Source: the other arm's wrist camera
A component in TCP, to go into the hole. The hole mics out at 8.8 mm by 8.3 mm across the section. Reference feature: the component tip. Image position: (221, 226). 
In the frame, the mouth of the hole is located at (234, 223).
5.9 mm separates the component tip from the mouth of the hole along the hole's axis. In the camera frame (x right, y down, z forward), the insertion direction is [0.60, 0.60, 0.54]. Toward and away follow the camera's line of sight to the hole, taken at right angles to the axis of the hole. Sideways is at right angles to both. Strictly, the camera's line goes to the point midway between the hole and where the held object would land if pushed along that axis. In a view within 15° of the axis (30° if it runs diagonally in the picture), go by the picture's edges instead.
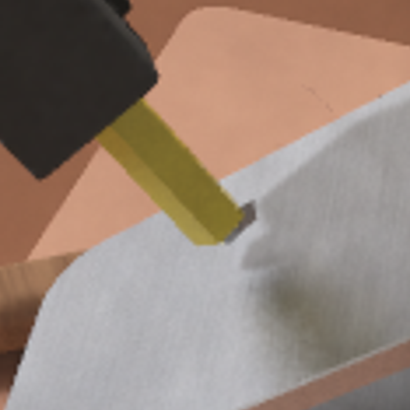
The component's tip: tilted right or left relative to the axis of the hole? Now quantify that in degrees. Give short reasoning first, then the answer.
Tip at (221, 226)
10 mm back along its center line: (175, 176)
If it were straight, that would be at (175, 176)
The difference has a component of 0.0 px left
At about 7.46 px/mm, that's 0.0 / 7.46 = 0.0 mm
Its tail end leans asin(0.0 / 10) = 0° that way
Answer: 0 deg

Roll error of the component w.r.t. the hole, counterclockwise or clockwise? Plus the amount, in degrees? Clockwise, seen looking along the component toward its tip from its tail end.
counterclockwise, 10 deg

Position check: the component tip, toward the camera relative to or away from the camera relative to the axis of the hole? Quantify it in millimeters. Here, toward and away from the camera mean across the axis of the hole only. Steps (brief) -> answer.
Tip at (221, 226), hole at (234, 223)
Gap along the axis ≈ 5.9 mm
Pushed straight in, it lands at (247, 255)
Its miss has a component of 31.9 px toward the camera
Scale that way ≈ 3.13 px/mm
Offset = 31.9 / 3.13 = 10.2 mm
Answer: toward, 10.2 mm

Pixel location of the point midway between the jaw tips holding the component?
(83, 75)

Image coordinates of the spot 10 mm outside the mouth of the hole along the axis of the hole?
(191, 176)

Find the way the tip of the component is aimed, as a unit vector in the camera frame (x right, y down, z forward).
[0.60, 0.60, 0.54]

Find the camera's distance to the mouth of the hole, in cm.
23.7 cm

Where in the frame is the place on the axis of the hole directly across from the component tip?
(209, 195)
